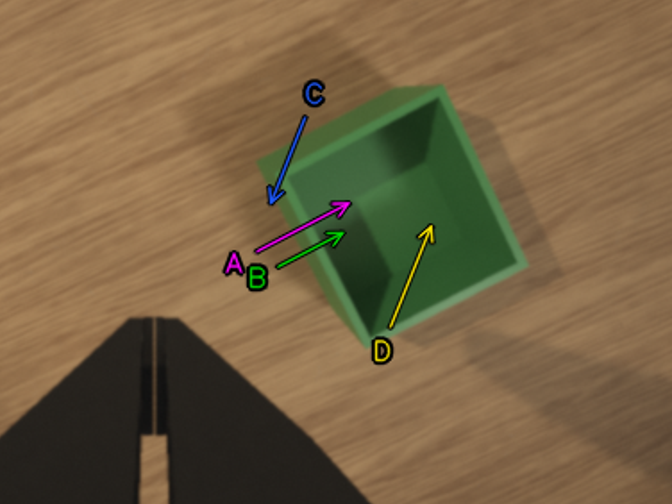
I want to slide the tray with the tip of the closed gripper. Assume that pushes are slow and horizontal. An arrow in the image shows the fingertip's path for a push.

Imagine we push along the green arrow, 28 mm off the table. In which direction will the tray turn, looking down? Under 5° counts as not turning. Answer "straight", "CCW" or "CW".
straight

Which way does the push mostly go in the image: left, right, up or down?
right

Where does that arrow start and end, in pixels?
From (277, 266) to (342, 232)
